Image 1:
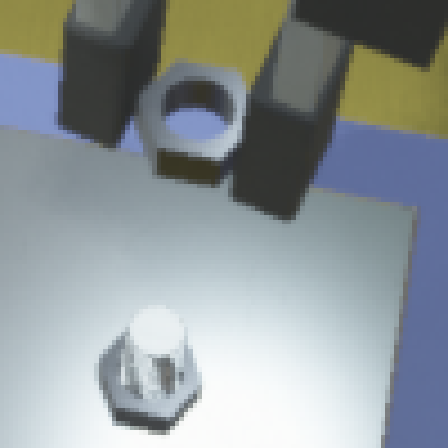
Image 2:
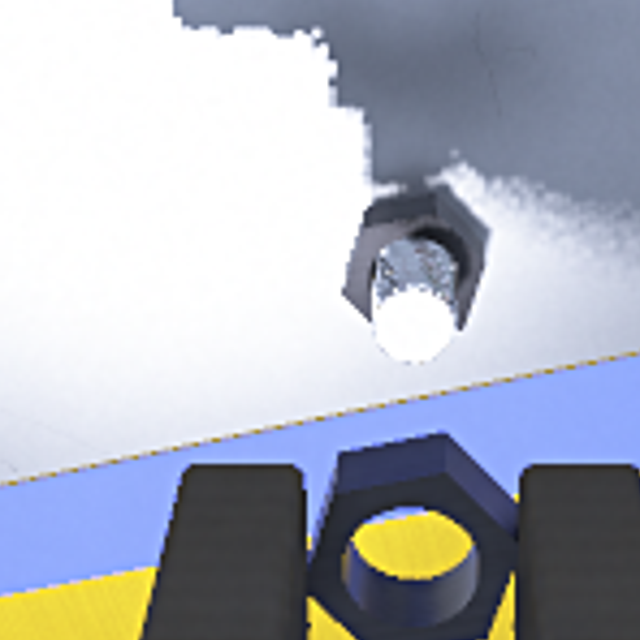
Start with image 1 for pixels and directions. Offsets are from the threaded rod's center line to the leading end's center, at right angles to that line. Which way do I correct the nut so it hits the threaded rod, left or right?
left
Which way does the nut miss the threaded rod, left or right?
right
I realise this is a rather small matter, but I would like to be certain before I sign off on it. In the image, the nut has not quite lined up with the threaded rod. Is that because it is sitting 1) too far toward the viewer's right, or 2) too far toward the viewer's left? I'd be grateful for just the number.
1
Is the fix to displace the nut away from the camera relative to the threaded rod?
No
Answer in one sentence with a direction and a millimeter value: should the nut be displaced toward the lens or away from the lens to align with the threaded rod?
It should be displaced 4 mm toward the lens.
